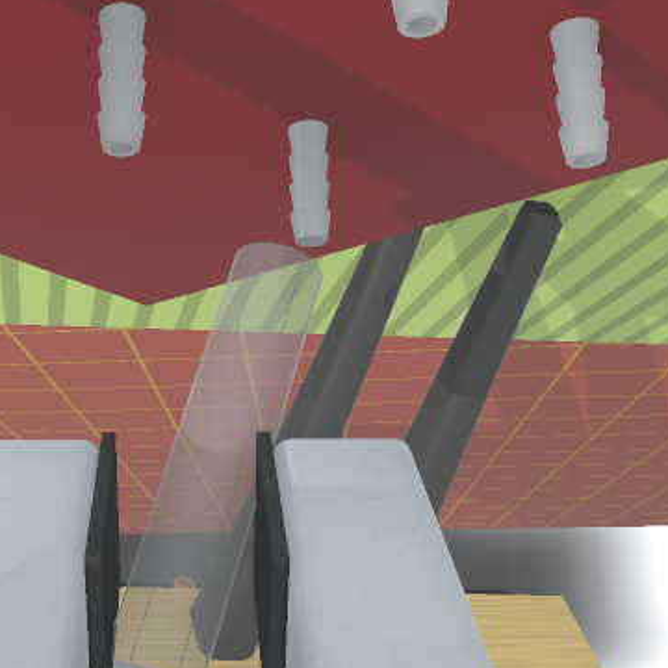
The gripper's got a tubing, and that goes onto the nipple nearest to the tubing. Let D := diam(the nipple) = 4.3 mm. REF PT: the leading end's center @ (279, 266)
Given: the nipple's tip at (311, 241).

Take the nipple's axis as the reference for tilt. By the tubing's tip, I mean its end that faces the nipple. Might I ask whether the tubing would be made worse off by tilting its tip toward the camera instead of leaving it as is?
No

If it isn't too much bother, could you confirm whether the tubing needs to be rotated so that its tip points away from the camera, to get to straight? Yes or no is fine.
No

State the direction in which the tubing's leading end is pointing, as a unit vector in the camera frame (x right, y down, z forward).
[0.30, -0.88, 0.36]

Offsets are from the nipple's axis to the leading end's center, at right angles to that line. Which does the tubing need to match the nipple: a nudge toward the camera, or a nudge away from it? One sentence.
It needs a nudge toward the camera.

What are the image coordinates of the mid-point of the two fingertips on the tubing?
(186, 508)

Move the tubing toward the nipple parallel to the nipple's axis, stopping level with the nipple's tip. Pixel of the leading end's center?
(278, 245)

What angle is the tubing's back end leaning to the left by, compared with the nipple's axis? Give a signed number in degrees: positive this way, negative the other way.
16.1

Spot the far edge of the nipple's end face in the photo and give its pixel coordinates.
(311, 247)

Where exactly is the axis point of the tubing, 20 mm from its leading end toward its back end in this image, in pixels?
(227, 430)

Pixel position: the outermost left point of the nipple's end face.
(295, 242)
